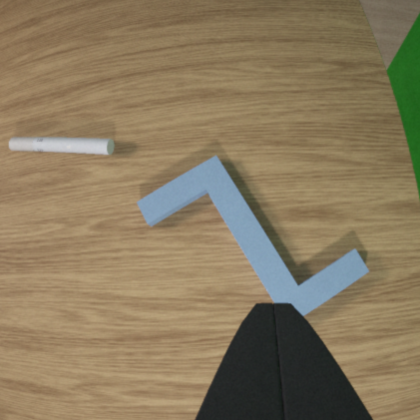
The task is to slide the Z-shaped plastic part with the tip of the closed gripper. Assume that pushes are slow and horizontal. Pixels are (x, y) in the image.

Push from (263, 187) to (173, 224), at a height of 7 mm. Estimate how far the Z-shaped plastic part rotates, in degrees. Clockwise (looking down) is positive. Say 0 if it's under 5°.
-36
